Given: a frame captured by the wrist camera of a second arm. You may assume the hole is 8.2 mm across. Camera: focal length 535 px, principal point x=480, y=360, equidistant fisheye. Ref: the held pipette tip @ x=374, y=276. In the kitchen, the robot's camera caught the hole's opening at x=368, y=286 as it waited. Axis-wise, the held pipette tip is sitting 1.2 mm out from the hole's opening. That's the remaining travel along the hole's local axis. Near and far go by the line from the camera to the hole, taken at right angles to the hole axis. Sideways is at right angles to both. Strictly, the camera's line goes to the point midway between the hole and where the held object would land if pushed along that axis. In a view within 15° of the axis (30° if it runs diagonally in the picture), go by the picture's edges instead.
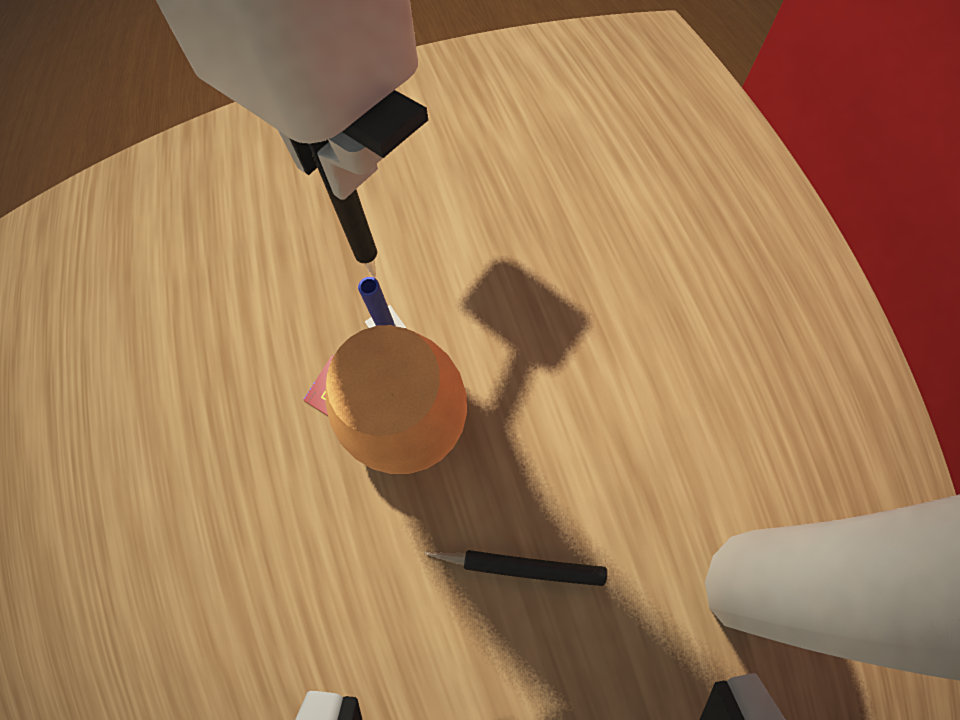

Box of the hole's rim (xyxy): [360, 278, 376, 293]
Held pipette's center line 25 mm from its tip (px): x=364, y=250
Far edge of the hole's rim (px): x=365, y=279
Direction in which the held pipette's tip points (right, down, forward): [0.01, 0.32, 0.95]
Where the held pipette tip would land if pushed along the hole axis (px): x=375, y=277
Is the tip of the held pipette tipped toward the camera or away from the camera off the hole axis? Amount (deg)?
0°
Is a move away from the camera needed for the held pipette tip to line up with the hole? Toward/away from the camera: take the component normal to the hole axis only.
No
